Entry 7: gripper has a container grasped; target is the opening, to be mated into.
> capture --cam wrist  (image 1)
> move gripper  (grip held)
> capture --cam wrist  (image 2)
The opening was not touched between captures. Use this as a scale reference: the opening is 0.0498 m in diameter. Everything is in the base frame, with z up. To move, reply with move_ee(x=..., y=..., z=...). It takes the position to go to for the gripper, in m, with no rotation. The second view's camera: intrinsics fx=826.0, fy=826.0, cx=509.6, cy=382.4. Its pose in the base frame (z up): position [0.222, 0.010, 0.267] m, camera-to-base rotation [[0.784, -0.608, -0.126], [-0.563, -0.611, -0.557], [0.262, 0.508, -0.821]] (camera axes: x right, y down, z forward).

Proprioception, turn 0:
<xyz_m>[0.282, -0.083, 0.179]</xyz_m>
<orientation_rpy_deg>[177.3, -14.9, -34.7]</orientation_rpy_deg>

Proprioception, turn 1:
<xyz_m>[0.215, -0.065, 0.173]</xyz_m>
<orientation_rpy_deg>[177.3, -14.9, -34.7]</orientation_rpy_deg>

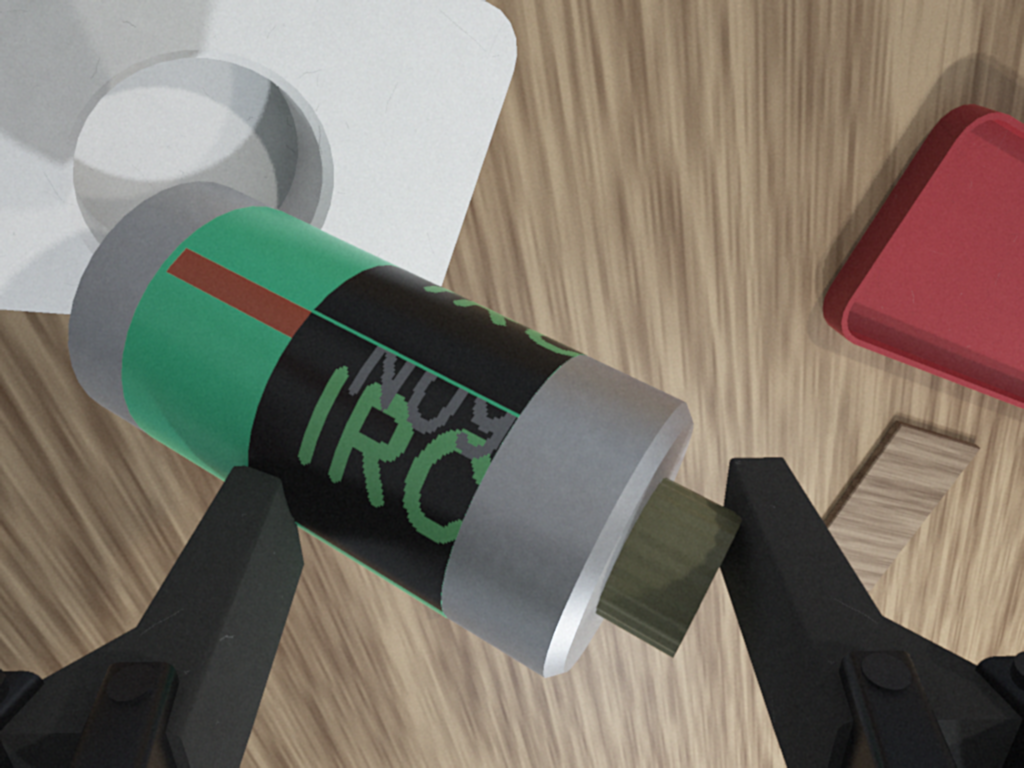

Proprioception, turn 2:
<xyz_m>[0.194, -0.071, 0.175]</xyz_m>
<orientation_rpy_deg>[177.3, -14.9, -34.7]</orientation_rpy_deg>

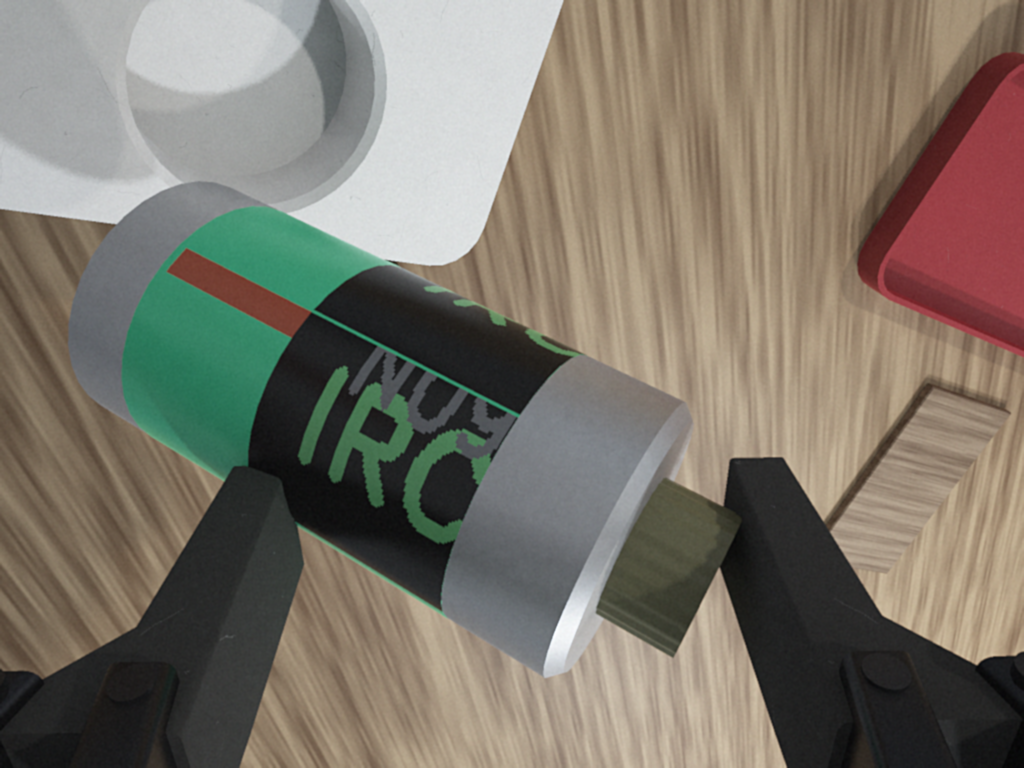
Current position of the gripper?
[0.194, -0.071, 0.175]
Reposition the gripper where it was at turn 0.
move_ee(x=0.282, y=-0.083, z=0.179)
